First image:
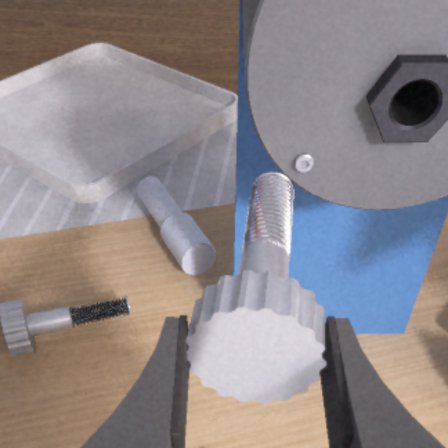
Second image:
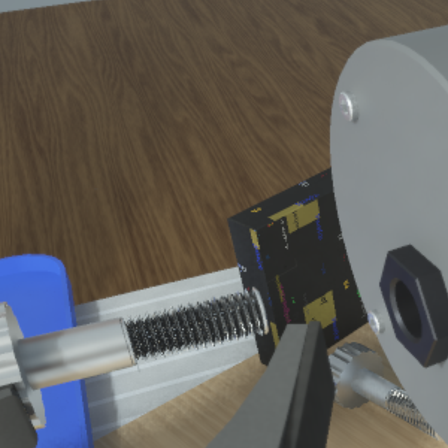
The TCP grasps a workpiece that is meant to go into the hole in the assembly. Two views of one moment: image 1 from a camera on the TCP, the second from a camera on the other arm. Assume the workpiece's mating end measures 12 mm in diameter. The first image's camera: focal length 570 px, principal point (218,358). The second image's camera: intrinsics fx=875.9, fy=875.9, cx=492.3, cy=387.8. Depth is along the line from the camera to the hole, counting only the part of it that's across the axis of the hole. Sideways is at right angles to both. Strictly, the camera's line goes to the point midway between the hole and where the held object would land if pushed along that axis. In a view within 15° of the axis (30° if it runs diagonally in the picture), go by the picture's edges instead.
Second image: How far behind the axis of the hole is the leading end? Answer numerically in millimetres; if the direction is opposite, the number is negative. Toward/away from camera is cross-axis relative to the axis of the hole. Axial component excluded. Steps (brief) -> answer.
The second image: leading end at (262,310), hole at (405,311)
The first image: leading end at (272,190), hole at (415,105)
Let g be the gap along the axis, d the offset away from the second image's camera, and s the offset downward in the second image
s ≈ -10.4 mm
In the second image it looks 32.6 mm out along the axis: 0.94 g + 0.35 d + 0.01 s = 32.6
In the first image it looks -40.9 mm across the axis (right is positive): -1.0 d - 0.01 s = -40.9
Solving: g = 19.5 mm, d = 41.0 mm
Answer: 41.0

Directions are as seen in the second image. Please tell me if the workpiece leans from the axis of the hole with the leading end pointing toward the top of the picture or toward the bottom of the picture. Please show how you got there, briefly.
Leading end at (262,310)
50 mm back along its center line: (39,362)
If it were straight, that would be at (45,381)
The difference has a component of 20.8 px toward the top of the picture
At about 4.6 px/mm, that's 20.8 / 4.6 = 4.5 mm
Its tail end leans asin(4.5 / 50) = 5° that way, so its leading end points toward the bottom of the picture
Answer: Down

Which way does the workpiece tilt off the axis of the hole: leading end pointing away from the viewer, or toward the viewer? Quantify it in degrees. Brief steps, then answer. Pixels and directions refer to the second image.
If it were straight, the workpiece would be seen about 78° from end-on
It's seen about 82° from end-on
Its tail end leans 82 - 78 = 4° away from the viewer, so its leading end points toward the viewer
Answer: Toward, 4°

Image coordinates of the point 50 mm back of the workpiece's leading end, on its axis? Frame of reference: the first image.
(259,313)

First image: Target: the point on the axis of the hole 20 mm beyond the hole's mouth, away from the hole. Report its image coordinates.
(431,142)

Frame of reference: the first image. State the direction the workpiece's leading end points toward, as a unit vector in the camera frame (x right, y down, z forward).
[0.12, -0.74, 0.67]

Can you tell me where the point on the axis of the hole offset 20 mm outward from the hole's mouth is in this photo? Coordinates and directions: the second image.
(317,341)

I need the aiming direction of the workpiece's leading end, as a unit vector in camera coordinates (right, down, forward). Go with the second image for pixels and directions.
[0.90, -0.26, 0.35]

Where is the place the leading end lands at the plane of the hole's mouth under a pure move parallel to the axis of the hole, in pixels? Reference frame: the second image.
(336,286)

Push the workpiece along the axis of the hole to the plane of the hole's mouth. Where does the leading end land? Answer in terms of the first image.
(269,152)

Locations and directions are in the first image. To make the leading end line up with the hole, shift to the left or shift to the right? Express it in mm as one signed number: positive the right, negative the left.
42.3

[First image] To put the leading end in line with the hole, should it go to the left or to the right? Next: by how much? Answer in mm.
Right, 42.3 mm
